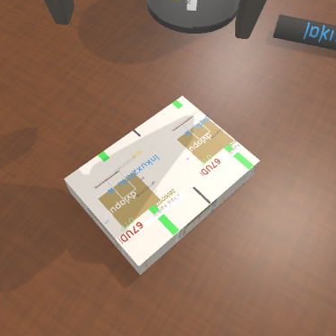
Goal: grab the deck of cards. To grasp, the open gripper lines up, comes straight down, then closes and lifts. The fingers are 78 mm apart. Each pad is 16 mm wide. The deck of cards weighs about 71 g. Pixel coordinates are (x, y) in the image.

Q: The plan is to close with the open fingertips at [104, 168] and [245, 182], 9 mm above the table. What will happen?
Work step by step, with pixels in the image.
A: Way in: a finger hits the deck of cards at [248, 167].
Answer: A finger hits the deck of cards on the way in.
